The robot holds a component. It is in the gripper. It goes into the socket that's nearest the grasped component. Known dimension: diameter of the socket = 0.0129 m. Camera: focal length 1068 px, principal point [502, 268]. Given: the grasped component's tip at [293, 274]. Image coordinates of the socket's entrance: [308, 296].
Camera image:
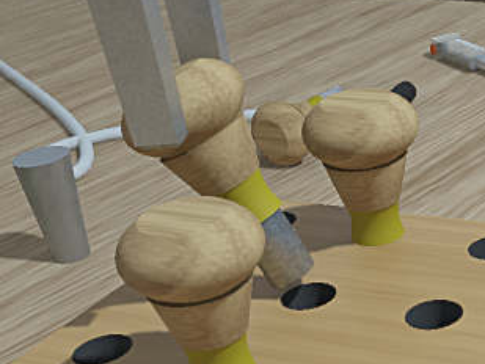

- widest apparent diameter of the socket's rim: 57 px
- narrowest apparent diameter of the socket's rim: 26 px
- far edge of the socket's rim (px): [305, 283]
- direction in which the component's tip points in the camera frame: [0.45, 0.80, 0.39]
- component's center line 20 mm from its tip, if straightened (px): [277, 195]
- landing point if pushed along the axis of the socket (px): [296, 288]

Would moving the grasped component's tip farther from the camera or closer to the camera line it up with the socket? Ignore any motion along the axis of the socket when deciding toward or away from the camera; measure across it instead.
closer

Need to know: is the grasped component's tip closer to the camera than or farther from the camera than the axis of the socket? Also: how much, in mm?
5 mm farther

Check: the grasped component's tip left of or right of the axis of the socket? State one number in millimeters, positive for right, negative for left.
-2

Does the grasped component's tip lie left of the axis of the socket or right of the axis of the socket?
left

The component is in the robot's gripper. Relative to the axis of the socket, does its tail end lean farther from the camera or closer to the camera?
farther

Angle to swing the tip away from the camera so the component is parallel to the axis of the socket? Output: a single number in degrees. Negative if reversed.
8

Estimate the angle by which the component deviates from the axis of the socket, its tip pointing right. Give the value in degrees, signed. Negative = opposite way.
20

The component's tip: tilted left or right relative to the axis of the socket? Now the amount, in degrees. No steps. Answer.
20° right
